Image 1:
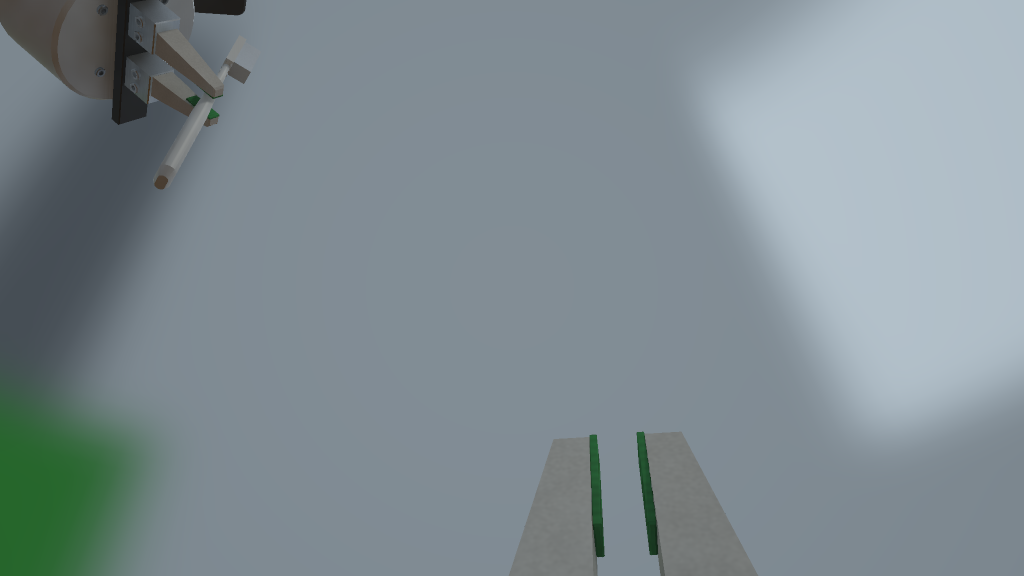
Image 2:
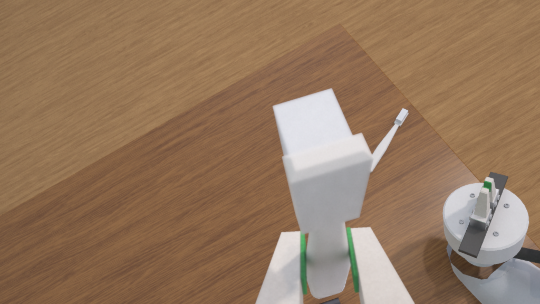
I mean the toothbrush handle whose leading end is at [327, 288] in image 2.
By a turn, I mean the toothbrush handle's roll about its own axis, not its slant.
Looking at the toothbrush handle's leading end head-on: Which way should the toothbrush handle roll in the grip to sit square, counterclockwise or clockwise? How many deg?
counterclockwise, 14°
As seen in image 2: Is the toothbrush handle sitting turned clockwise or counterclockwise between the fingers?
counterclockwise
